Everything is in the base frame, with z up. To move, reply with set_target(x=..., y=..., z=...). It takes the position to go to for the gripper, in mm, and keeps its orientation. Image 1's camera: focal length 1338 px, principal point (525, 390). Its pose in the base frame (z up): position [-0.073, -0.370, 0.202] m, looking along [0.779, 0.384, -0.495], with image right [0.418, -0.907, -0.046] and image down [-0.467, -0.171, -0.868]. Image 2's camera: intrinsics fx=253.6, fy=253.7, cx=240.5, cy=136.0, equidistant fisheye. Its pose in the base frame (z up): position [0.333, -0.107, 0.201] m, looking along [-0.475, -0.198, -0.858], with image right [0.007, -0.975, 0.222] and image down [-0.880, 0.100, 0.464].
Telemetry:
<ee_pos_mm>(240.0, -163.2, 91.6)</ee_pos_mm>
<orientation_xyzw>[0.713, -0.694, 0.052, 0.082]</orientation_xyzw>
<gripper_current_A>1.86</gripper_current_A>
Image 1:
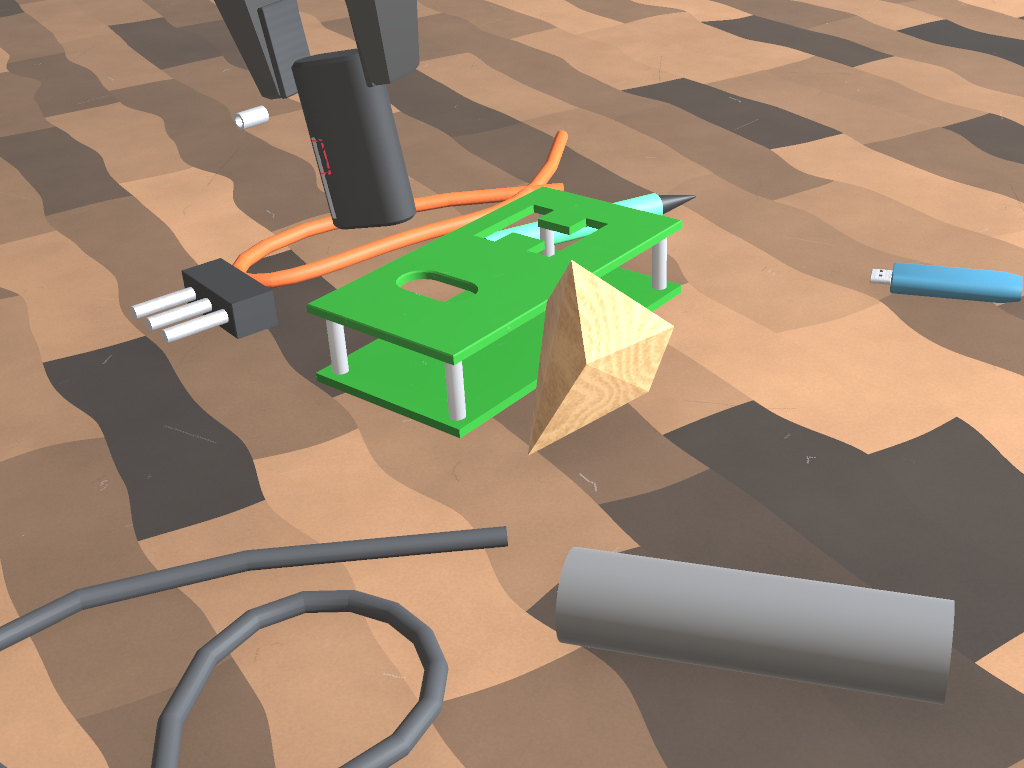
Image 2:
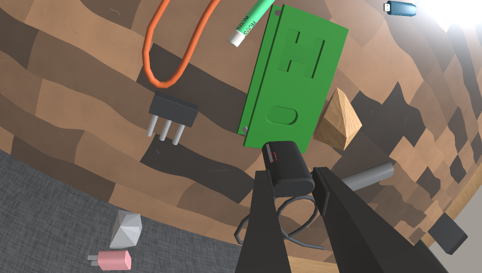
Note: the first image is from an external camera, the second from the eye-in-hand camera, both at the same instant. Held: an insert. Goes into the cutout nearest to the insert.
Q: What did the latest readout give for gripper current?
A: 1.86 A
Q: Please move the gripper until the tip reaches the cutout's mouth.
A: set_target(x=253.9, y=-173.8, z=66.4)
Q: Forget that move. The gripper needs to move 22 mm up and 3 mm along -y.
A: set_target(x=240.0, y=-166.2, z=113.6)
